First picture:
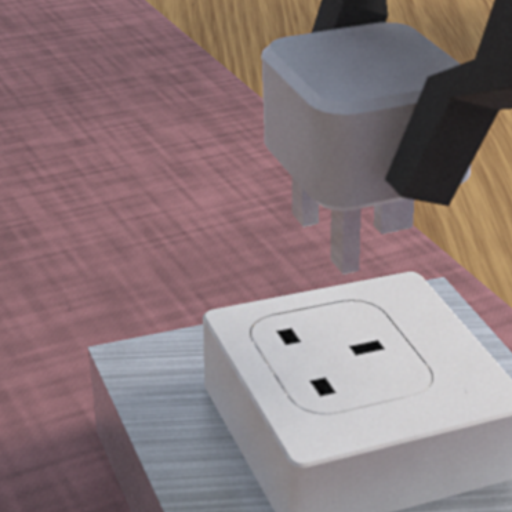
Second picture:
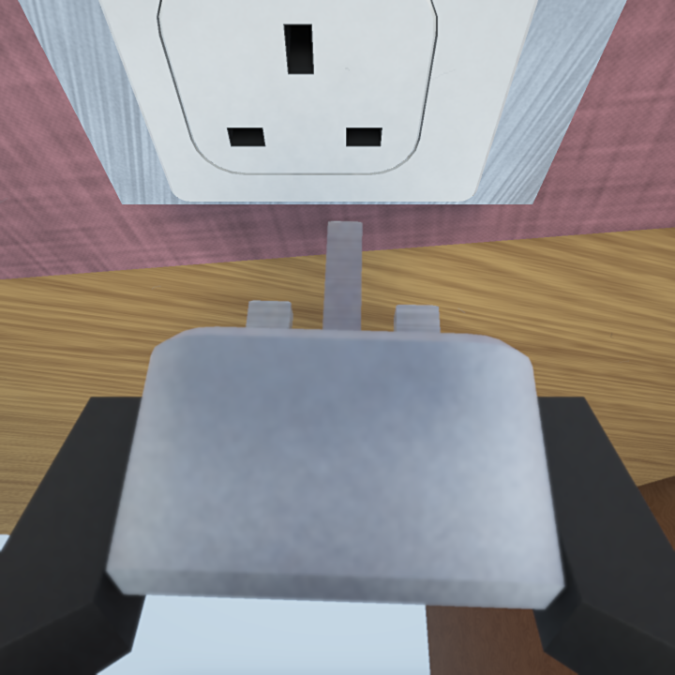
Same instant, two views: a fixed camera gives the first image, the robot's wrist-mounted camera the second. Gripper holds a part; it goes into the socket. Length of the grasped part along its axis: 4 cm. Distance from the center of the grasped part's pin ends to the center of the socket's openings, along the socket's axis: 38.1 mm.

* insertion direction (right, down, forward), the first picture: [-0.07, 0.75, 0.66]
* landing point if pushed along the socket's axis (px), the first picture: (351,369)
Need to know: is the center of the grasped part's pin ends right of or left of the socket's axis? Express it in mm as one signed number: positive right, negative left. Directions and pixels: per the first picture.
3
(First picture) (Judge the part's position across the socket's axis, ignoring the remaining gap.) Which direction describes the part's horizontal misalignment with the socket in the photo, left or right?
Right
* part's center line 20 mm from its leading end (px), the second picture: (339,413)
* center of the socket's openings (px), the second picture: (302,92)
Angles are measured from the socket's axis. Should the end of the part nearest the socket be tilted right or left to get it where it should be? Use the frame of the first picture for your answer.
left
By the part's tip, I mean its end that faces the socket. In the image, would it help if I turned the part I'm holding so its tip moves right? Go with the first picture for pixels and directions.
No
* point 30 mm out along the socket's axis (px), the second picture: (295,227)
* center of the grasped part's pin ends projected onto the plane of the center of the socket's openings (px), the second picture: (342,91)
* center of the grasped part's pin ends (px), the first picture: (363,234)
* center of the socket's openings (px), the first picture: (340,353)
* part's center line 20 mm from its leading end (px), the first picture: (365,152)
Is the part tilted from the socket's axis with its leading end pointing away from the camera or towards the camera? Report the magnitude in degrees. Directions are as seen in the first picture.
1° towards
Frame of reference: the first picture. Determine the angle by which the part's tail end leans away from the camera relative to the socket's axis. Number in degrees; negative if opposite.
1
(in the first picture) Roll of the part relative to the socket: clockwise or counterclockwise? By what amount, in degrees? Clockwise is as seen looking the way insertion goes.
0°
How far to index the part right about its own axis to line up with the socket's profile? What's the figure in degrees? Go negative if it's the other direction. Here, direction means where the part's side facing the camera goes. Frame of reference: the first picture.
0
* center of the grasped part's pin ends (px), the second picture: (344,273)
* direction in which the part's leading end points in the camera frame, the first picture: [-0.02, 0.76, 0.66]
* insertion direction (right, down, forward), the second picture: [0.00, -0.88, 0.48]
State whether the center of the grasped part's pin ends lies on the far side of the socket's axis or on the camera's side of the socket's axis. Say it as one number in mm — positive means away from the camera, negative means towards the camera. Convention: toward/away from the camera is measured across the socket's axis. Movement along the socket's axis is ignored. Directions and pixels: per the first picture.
-6
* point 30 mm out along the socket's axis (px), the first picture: (347,250)
